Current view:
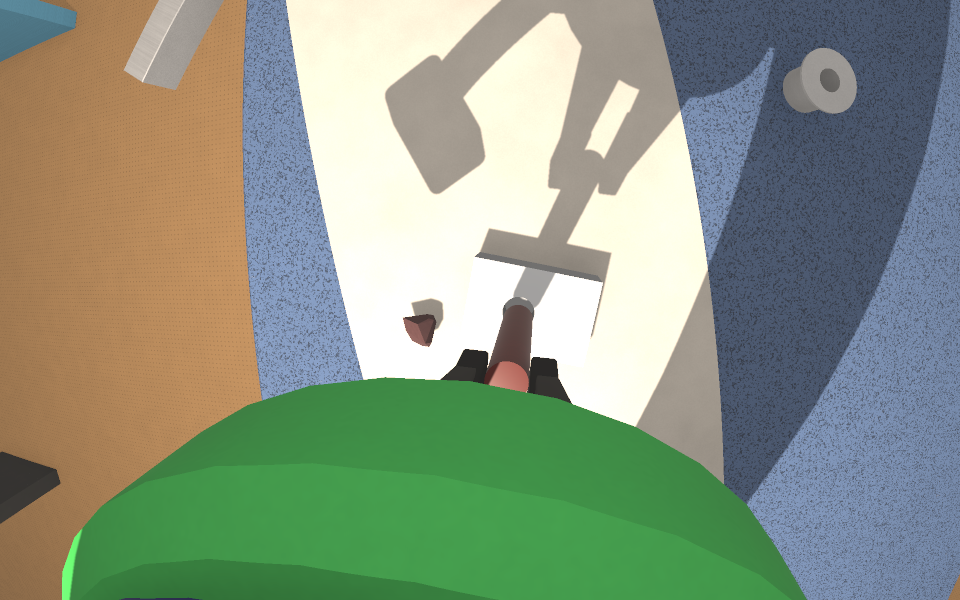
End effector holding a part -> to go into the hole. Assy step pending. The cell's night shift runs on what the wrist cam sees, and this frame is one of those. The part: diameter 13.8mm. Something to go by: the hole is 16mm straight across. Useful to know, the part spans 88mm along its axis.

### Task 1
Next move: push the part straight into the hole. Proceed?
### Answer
Yes. It's lined up and straight, so guide it straight in.

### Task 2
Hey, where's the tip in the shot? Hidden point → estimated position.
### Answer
[518, 319]

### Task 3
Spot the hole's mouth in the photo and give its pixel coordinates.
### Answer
[518, 312]

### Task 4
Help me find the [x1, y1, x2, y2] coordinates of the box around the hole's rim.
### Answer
[502, 296, 534, 328]

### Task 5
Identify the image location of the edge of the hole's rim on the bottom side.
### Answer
[518, 328]

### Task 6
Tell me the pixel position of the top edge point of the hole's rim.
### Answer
[518, 296]

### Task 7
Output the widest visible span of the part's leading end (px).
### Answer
29 px

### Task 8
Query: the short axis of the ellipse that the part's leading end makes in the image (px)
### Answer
29 px

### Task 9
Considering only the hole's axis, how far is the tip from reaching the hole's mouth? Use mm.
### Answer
Hard to tell when looking along the axis: probably 9 to 37 mm. A side view would settle it.

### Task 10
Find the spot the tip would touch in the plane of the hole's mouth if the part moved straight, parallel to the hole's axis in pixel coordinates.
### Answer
[519, 311]
